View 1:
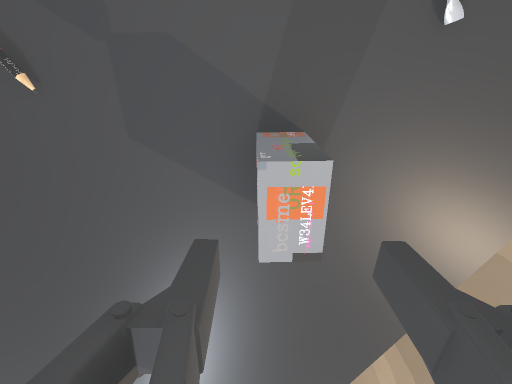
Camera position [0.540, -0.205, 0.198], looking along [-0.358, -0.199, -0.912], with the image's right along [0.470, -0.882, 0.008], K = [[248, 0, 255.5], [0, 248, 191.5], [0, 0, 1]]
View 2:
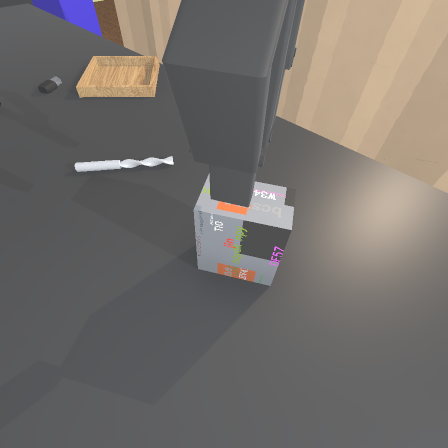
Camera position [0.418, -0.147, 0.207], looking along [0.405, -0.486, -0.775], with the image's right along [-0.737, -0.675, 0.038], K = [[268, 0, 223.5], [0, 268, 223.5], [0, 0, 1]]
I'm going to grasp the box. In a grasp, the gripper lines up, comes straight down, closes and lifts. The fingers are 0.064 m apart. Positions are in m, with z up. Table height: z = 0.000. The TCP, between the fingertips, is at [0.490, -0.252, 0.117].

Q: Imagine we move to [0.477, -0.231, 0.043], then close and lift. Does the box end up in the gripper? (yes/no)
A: no
